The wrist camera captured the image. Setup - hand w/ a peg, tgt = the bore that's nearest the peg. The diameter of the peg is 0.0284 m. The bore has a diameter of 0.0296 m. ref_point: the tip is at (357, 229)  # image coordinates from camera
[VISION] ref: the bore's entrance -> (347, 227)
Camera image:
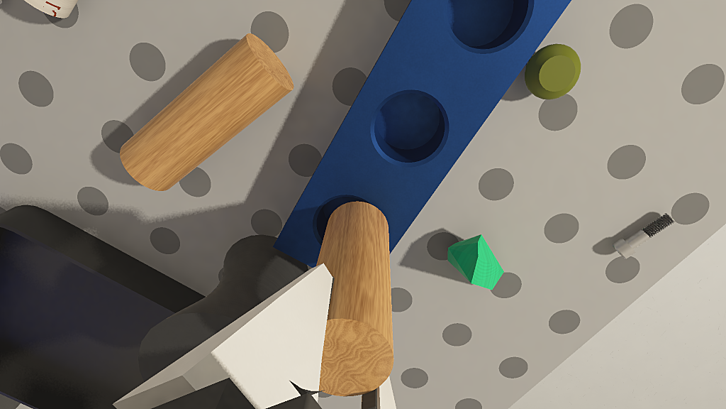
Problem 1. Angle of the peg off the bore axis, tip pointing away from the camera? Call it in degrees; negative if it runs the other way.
1
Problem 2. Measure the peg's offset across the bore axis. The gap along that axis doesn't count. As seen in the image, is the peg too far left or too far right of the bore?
Too far right
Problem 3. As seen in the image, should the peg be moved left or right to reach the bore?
Left
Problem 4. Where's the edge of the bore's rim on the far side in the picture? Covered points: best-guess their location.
(342, 253)
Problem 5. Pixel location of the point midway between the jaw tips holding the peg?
(350, 314)
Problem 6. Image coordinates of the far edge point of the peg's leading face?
(352, 255)
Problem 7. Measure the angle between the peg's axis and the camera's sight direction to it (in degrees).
27 degrees
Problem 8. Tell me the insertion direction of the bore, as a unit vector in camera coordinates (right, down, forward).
[0.07, -0.40, 0.91]
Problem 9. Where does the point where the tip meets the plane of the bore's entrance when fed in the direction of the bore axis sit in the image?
(358, 227)
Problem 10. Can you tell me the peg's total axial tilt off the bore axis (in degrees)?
2 degrees
